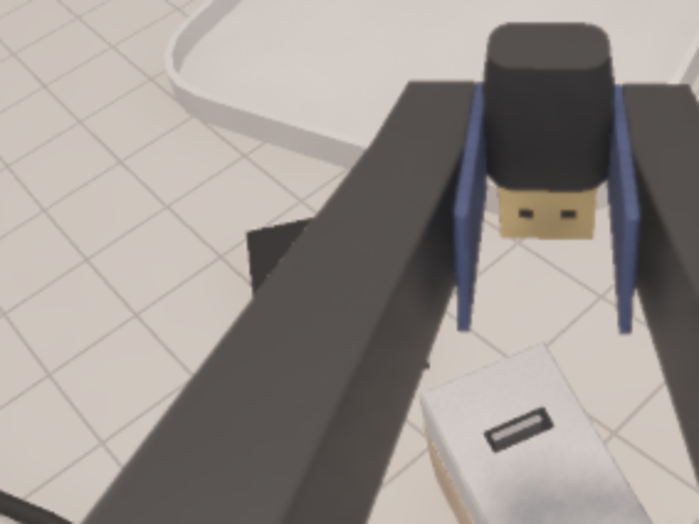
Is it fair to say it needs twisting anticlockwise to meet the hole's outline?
Yes
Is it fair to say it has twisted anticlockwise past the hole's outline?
No
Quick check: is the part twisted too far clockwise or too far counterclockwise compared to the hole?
clockwise
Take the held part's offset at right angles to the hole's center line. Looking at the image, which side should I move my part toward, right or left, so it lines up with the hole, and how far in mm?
Left, 4.3 mm
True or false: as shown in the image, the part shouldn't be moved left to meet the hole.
False
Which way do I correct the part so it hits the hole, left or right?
left
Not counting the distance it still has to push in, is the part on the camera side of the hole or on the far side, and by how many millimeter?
On the camera side, 3.1 mm.
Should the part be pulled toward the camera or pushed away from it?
pushed
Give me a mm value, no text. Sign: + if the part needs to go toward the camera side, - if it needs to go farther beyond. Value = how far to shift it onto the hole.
-3.1
